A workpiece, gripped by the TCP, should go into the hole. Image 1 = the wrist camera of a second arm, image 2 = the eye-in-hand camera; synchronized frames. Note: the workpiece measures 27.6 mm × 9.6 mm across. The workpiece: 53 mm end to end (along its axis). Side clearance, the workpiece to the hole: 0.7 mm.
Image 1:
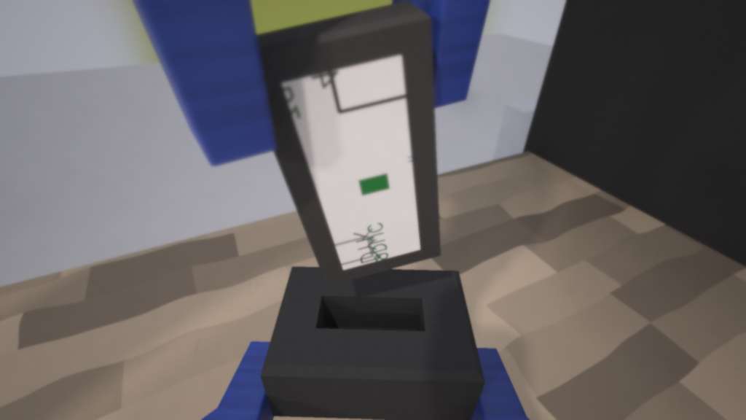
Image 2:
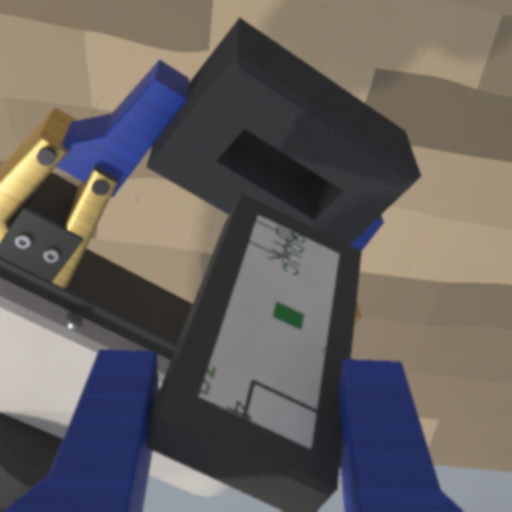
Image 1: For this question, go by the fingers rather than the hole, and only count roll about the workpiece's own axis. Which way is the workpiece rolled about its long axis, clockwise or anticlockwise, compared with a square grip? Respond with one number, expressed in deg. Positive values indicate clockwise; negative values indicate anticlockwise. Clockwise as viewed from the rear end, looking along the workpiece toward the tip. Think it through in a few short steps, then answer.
Across its tip, its midline runs from [329, 272] to [430, 245]
Square in the fingers, that would run from [335, 286] to [421, 232]
So it's rolled about 22° clockwise
=> 22

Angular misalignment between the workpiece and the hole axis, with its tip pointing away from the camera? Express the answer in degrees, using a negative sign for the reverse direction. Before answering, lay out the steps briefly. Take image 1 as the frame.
If it were straight, the workpiece would be seen about 46° from end-on
It's seen about 41° from end-on
Its rear end leans 46 - 41 = 5° nearer to the camera, so its tip points further from the camera
=> 5

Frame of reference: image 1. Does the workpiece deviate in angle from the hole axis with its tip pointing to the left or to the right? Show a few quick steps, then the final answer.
Tip at [380, 258]
50 mm back along its center line: [335, 46]
If it were straight, that would be at [388, 34]
The difference has a component of 51.6 px to the left
At about 6.32 px/mm, that's 51.6 / 6.32 = 8.2 mm
Its rear end leans asin(8.2 / 50) = 9° that way, so its tip points to the right
=> Right

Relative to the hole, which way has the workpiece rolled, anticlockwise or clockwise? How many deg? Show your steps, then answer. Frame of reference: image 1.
Across its tip, its midline runs from [329, 272] to [430, 245]
Matched to the hole, that would run from [329, 262] to [433, 253]
So it's rolled about 13° anticlockwise
=> Anticlockwise, 13 deg

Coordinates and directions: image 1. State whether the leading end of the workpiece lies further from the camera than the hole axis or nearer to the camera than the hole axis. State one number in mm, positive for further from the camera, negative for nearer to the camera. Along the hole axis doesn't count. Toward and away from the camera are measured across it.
0.6

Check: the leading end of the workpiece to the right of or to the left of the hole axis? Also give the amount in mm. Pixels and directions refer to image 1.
Right, 2.0 mm

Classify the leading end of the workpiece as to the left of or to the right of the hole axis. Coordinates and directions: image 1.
Right

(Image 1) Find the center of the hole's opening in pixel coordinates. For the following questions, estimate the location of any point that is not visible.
[371, 312]

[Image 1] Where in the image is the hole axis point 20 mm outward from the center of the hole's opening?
[372, 260]

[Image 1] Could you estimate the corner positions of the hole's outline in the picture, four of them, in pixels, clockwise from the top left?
[321, 295], [421, 298], [425, 331], [315, 328]

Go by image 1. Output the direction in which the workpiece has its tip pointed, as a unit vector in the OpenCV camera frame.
[0.15, 0.74, 0.66]

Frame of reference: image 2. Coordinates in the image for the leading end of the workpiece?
[292, 234]

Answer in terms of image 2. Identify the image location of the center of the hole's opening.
[280, 176]

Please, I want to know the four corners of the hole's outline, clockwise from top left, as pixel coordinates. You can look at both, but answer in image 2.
[244, 128], [343, 190], [314, 220], [216, 161]

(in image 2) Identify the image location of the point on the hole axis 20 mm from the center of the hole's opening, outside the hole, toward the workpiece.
[283, 231]

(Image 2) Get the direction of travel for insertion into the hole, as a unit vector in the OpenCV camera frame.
[0.00, -0.50, 0.87]

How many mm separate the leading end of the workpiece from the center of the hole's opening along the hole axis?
20.1 mm

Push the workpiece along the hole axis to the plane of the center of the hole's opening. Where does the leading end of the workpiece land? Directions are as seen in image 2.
[289, 178]

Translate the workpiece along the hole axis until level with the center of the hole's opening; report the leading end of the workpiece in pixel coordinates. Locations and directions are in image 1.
[378, 311]

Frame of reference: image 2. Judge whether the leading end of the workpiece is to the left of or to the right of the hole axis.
Right

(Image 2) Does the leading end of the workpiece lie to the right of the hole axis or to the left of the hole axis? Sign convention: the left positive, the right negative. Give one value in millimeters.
-1.9

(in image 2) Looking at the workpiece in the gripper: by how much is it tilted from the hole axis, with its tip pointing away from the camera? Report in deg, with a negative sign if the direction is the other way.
1

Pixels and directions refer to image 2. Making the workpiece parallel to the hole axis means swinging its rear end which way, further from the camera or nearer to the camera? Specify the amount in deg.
Further, 1 deg
